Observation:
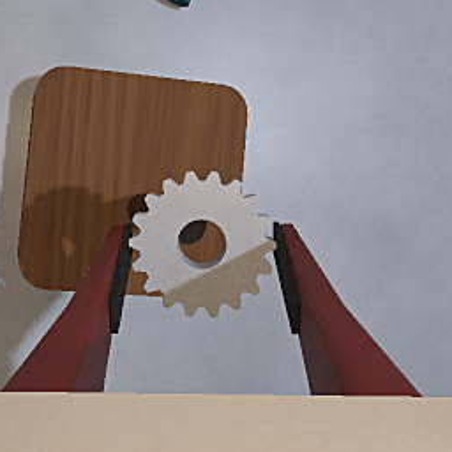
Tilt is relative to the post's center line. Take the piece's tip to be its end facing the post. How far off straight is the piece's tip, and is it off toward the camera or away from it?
15°, away from the camera
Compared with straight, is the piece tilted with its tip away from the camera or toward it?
It's tilted with its tip away from the camera.
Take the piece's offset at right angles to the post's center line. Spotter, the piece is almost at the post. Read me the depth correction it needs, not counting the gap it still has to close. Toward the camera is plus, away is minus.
+3.3 mm
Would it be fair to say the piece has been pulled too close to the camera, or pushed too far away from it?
pushed
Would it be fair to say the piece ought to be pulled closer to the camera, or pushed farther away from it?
pulled
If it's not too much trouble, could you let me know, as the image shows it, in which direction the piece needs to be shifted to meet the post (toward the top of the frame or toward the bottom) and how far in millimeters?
Toward the top of the frame, 2.7 mm
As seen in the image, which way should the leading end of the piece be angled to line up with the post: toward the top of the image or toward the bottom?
bottom
